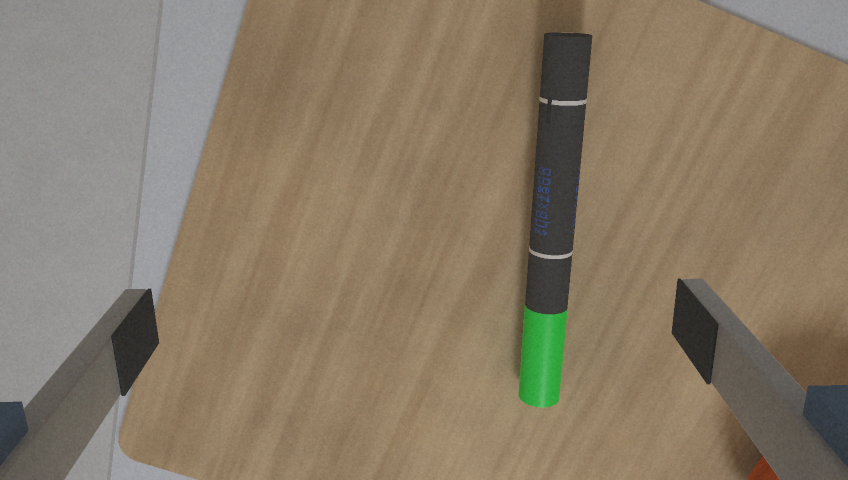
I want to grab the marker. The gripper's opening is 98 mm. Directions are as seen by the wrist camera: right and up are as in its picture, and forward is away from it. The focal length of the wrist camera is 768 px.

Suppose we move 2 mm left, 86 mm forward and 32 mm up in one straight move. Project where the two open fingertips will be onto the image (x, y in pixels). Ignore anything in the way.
[250, 181] and [575, 175]

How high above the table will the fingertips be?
49 mm

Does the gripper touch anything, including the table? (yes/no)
no

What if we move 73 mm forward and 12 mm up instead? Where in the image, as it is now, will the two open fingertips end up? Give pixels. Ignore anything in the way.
[246, 247] and [590, 241]

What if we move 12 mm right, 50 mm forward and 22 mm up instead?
[272, 208] and [658, 201]
